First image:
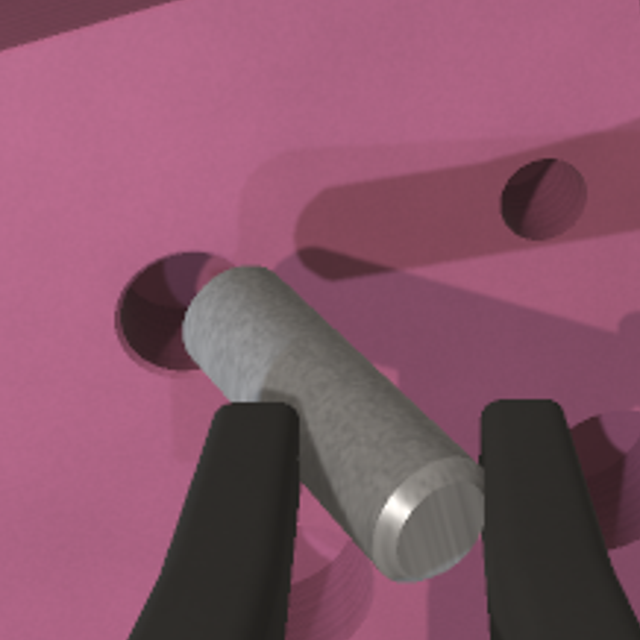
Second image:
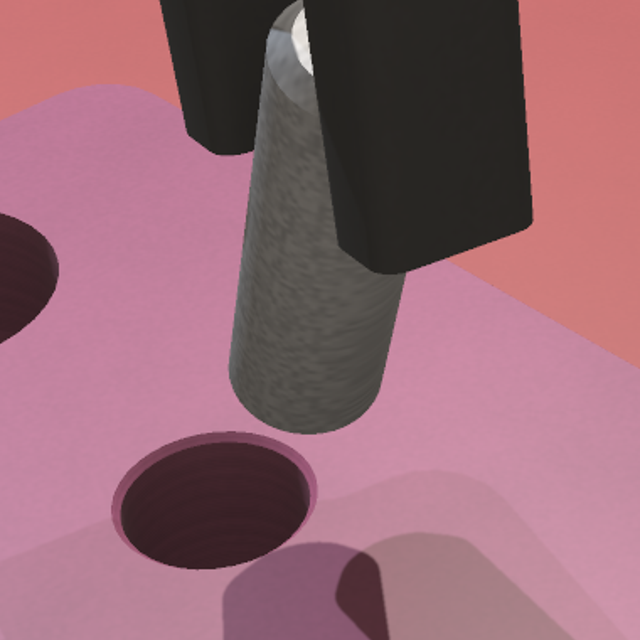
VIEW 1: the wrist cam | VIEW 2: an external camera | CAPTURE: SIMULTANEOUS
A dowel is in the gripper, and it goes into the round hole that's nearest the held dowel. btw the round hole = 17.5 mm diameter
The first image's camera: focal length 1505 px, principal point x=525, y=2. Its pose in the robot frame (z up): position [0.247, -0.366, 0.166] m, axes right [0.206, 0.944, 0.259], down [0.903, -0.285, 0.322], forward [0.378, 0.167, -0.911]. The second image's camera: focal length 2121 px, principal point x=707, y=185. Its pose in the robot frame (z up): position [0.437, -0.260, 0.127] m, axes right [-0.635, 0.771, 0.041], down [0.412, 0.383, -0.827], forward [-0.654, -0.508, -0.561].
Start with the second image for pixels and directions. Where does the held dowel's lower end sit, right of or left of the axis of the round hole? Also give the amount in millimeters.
Right, 9 mm

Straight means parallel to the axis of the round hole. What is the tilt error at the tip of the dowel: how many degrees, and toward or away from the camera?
19.7° away from the camera

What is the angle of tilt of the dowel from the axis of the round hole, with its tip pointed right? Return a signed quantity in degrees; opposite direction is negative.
-7.1

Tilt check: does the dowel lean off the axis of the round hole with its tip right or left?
Left
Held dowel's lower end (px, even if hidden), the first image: x=230, y=311
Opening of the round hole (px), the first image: x=190, y=315
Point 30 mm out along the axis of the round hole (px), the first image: x=205, y=452
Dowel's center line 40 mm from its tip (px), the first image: x=403, y=490
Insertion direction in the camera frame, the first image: [-0.26, -0.32, 0.91]
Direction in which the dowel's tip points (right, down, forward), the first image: [-0.59, -0.30, 0.75]
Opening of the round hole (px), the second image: x=215, y=497
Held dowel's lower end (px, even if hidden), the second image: x=304, y=378
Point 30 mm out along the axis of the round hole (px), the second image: x=184, y=238
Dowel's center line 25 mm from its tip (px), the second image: x=332, y=217
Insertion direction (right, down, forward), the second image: [-0.04, 0.83, 0.56]
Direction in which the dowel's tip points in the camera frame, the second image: [-0.24, 0.60, 0.76]
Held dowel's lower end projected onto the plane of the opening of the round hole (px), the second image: x=314, y=491
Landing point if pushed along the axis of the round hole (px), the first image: x=221, y=257

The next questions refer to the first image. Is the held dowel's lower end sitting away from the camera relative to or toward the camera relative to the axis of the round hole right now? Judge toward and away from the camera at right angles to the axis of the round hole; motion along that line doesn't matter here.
Toward

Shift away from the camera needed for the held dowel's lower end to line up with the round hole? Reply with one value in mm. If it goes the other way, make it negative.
8
